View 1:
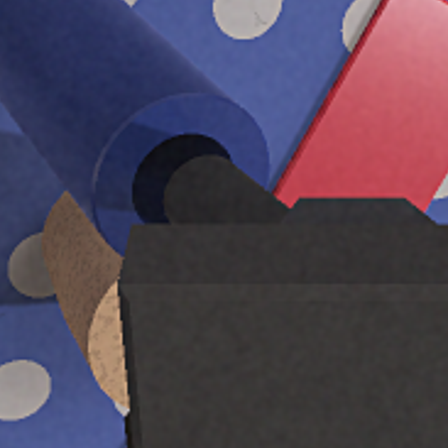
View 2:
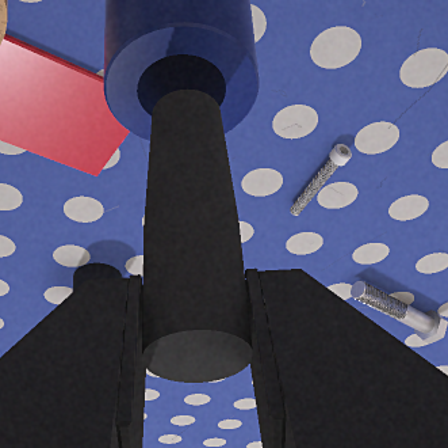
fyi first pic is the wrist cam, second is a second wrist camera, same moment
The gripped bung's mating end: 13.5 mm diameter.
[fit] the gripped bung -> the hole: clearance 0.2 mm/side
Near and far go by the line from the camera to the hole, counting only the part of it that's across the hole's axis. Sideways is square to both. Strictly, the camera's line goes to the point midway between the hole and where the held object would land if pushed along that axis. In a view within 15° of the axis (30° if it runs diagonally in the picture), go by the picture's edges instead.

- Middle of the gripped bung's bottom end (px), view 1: [203, 195]
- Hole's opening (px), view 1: [184, 185]
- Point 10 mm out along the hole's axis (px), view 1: [215, 219]
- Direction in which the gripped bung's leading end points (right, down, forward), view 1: [-0.45, -0.50, 0.74]
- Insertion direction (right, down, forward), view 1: [-0.45, -0.50, 0.74]
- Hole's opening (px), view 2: [181, 91]
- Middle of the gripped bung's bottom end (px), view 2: [186, 116]
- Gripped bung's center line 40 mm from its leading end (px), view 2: [196, 342]
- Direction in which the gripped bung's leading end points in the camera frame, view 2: [-0.03, -0.89, 0.46]
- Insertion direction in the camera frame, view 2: [-0.04, -0.88, 0.47]
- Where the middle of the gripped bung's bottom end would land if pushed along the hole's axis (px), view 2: [185, 94]
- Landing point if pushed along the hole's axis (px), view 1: [189, 179]
